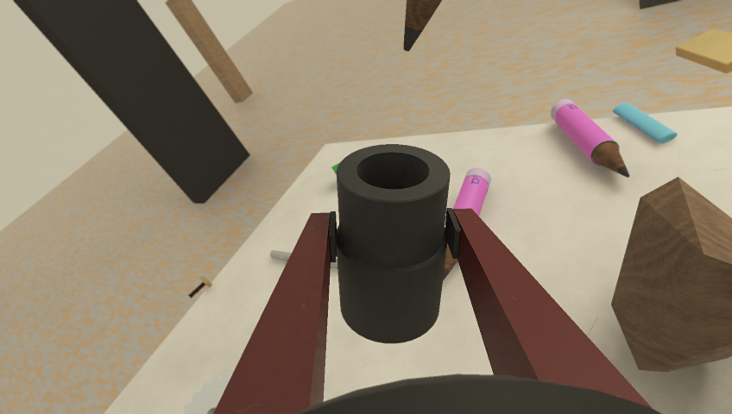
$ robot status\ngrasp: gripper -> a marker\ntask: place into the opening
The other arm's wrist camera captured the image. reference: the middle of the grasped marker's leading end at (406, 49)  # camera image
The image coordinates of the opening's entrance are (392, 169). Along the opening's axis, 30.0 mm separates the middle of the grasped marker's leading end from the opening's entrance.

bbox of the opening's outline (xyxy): [356, 152, 429, 189]
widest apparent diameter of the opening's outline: 73 px
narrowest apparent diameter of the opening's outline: 37 px
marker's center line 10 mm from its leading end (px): (417, 15)
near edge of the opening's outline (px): (392, 189)
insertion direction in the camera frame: [0.01, 0.82, 0.58]
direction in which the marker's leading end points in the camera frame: [-0.25, 0.70, 0.67]
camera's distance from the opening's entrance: 13.3 cm
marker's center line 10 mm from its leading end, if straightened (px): (407, 13)
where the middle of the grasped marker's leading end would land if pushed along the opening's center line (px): (402, 142)
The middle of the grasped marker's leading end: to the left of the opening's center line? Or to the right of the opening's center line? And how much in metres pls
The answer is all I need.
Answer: 0.0028 m right
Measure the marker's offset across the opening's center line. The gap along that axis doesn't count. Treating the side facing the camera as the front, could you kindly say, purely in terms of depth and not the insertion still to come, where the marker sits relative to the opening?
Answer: Behind it
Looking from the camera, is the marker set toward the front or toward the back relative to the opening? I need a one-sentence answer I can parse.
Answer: It is set toward the back.
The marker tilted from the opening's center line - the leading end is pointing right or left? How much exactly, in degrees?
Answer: 16° left
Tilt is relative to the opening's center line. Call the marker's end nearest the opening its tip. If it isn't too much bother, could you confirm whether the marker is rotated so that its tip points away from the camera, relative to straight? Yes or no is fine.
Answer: Yes
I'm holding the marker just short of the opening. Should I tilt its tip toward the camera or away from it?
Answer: Toward the camera.
